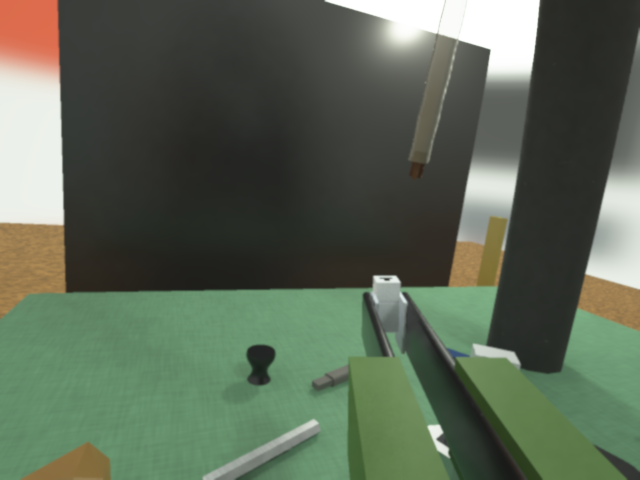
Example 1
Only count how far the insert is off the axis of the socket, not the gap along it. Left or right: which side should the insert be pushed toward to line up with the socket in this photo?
left

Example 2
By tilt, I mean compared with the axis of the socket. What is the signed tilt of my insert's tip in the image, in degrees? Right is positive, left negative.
-10°

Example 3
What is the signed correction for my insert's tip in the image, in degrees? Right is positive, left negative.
10°

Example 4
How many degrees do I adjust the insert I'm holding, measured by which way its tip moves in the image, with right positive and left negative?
10°

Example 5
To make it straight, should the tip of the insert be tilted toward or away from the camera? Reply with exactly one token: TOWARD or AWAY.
TOWARD
